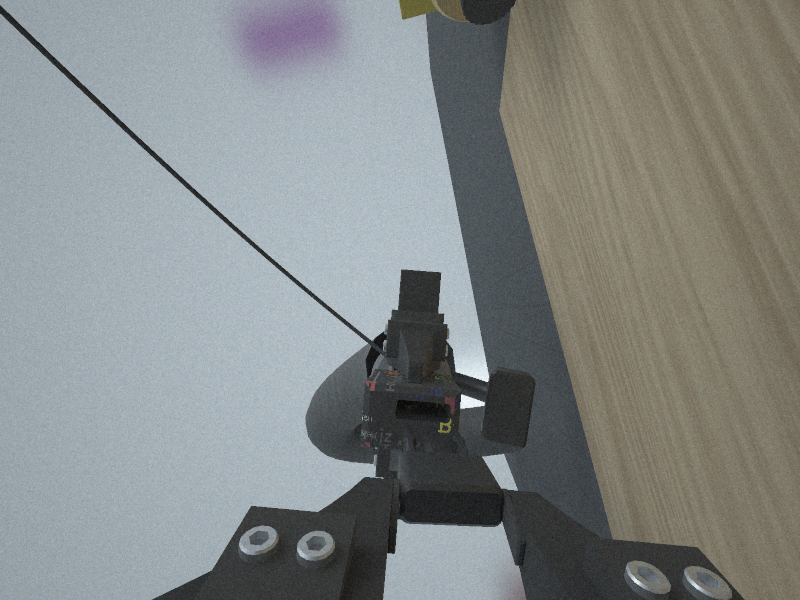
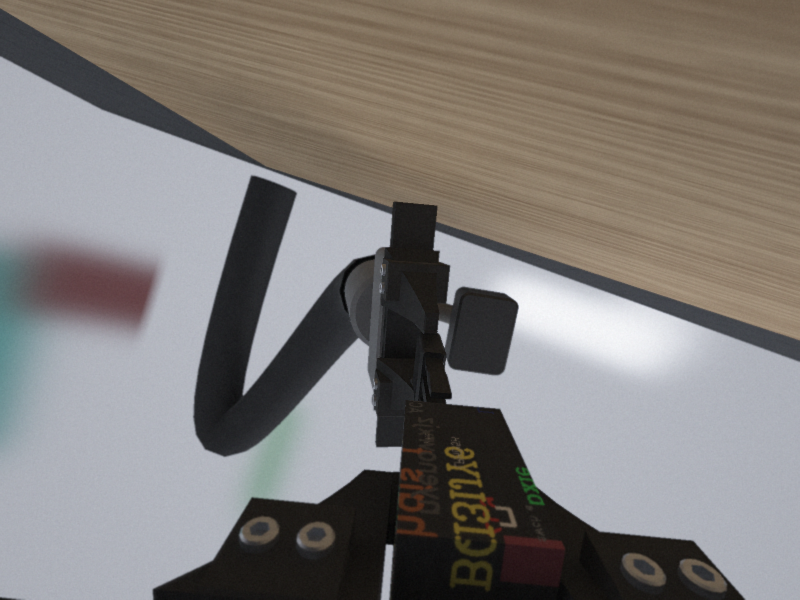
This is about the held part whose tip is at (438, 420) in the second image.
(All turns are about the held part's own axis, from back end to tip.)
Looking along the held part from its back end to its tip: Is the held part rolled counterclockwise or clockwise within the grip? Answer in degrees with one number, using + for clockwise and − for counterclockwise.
-1
